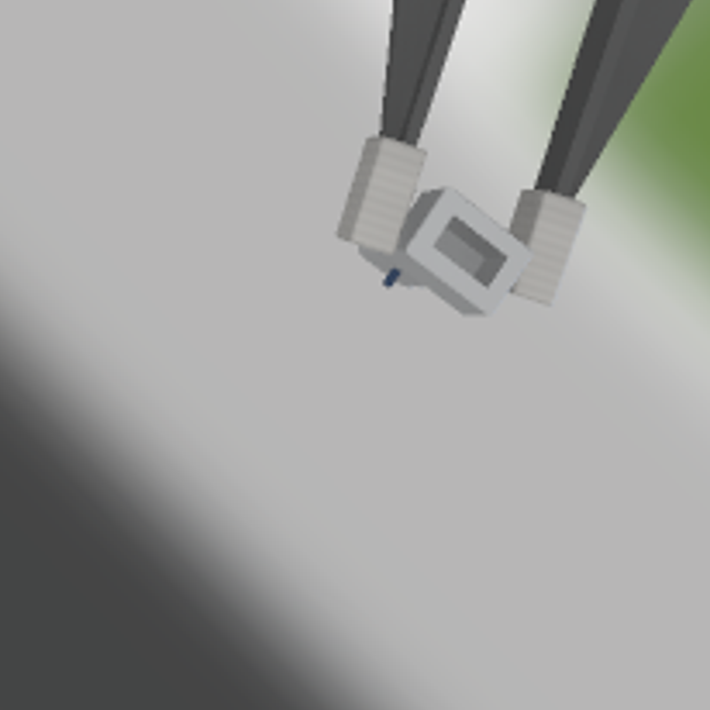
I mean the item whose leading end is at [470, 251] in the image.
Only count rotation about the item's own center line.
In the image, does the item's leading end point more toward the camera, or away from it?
toward

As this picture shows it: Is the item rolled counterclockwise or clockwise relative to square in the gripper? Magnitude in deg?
clockwise, 18 degrees
